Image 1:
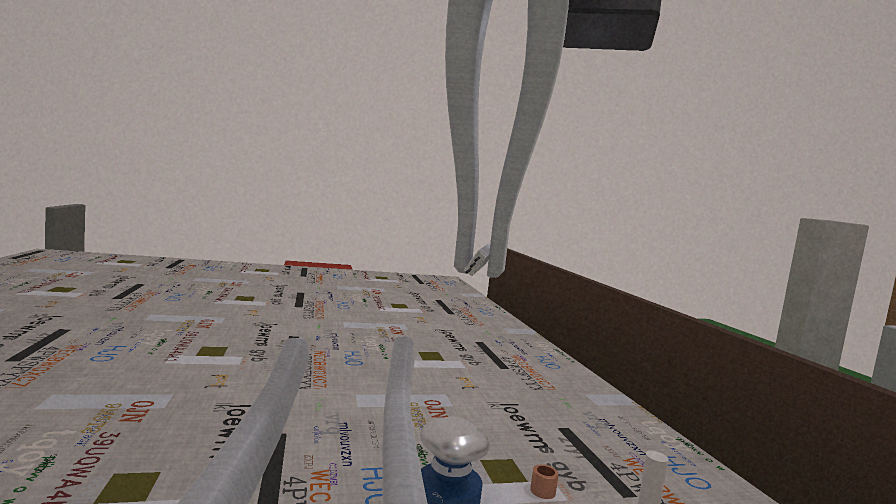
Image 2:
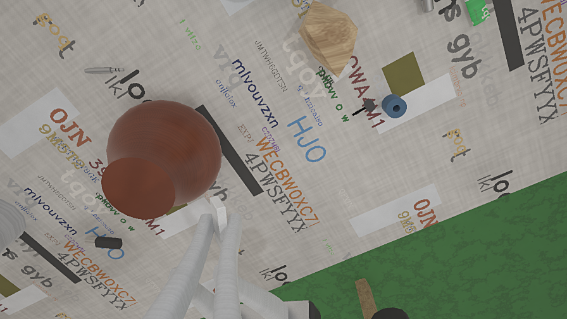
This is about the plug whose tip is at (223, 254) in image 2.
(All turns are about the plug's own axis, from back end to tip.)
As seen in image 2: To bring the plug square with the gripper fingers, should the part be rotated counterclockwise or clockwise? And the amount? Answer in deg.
clockwise, 30°

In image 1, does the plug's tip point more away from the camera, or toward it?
toward

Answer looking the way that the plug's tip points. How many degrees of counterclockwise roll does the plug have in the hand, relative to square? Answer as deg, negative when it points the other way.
30

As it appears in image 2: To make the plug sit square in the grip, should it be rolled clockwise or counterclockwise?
clockwise
